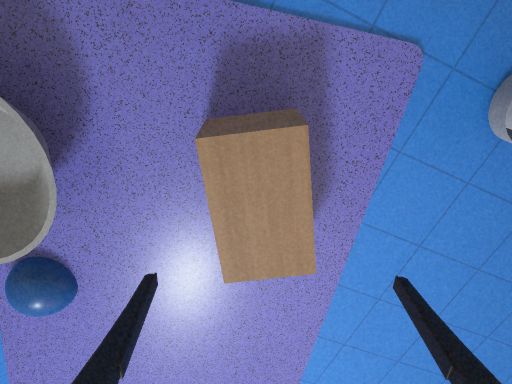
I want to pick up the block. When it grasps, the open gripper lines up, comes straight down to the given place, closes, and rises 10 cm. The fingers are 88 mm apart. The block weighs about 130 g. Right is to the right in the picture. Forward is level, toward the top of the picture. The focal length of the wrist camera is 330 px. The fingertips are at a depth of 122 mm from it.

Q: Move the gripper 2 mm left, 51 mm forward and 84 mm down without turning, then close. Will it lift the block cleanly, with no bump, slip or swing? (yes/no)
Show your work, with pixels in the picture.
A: Open fingertips: (181, 99) and (344, 104)
Their height above the table: 18 mm
Way in: clear.
Between the pads: nothing. They close 3 mm to the side of it.
Answer: no

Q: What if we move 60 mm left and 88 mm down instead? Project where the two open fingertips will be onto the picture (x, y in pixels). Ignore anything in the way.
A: (93, 184) and (239, 187)

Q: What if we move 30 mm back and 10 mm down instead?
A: (171, 319) and (373, 321)

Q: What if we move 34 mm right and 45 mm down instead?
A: (250, 218) and (426, 221)

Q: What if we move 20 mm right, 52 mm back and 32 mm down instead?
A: (223, 317) and (390, 319)

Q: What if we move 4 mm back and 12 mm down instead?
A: (166, 265) and (380, 268)

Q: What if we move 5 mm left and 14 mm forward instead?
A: (138, 246) and (387, 250)
